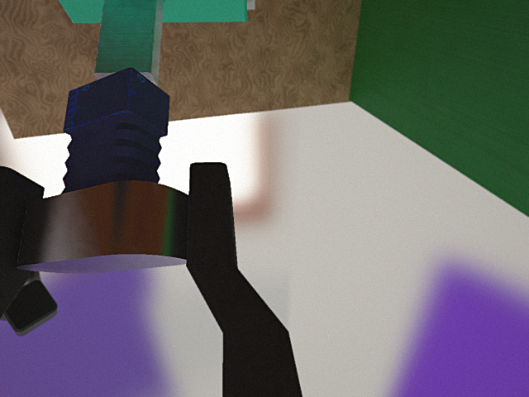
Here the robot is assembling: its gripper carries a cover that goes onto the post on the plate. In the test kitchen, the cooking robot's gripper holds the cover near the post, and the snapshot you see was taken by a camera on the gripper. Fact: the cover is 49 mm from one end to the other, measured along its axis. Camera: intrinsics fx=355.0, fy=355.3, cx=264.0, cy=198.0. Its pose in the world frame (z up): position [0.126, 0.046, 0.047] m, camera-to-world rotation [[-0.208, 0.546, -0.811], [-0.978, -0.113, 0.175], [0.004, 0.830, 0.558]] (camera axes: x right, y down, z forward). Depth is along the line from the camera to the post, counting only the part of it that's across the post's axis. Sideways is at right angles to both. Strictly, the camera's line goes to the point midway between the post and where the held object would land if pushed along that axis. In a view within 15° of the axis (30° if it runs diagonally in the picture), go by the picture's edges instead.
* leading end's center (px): (120, 93)
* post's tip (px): (126, 81)
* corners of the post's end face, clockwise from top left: (92, 72), (150, 72), (158, 89), (104, 89)
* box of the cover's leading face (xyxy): [67, 65, 171, 116]
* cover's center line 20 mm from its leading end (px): (114, 157)
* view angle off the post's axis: 56 degrees
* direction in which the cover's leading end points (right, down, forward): [-0.03, -0.96, 0.29]
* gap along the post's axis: 6.6 mm
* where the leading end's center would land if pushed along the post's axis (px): (122, 74)
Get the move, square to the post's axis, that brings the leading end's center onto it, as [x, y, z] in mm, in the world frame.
[-2.1, 0.4, 2.6]
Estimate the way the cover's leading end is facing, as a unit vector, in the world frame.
[-0.75, 0.19, -0.63]
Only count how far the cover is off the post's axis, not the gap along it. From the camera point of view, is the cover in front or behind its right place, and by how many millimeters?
In front, 3.1 mm
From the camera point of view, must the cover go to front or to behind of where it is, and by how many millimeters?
To behind, 3.1 mm
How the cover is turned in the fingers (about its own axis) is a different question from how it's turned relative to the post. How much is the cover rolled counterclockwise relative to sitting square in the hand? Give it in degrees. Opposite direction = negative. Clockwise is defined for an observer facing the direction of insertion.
26
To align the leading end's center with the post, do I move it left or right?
right
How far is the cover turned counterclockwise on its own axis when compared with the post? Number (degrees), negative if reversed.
26
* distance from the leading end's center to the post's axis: 3.3 mm
